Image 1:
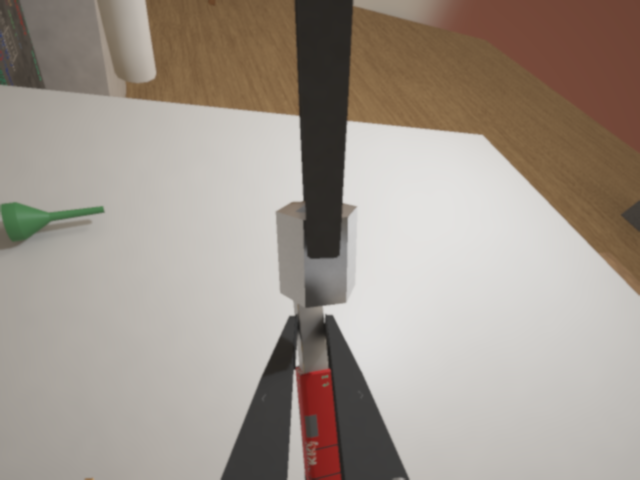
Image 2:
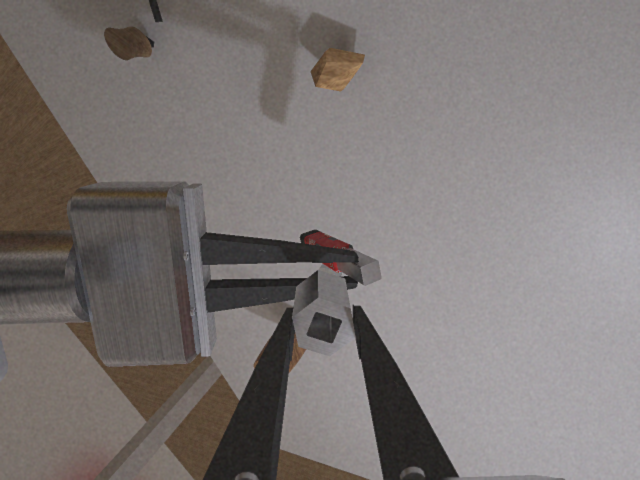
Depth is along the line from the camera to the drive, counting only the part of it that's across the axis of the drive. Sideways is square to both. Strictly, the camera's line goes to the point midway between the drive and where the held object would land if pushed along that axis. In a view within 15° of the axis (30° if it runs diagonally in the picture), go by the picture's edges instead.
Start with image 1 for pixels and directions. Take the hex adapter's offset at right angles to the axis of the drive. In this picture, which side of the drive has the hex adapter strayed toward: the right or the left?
It has strayed toward the right.

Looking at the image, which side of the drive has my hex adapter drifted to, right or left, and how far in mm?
Right, 5.3 mm

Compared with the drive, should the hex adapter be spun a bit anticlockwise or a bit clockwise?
anticlockwise

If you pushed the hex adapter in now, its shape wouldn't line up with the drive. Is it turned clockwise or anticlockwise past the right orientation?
It's turned clockwise past it.

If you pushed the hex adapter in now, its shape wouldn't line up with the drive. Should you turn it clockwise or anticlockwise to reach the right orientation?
Turn it anticlockwise.

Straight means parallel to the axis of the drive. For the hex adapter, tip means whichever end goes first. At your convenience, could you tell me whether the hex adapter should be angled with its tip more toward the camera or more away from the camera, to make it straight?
Toward

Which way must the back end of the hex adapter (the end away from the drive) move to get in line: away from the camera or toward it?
Away from the camera

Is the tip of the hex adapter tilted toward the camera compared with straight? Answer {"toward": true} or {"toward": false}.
{"toward": false}

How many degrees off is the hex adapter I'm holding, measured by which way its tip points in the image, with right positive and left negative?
-4°

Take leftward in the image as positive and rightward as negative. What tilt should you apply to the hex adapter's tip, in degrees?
-4°

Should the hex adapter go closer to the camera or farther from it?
Farther

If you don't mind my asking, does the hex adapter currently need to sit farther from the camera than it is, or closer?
farther

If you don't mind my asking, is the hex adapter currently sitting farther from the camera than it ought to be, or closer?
closer
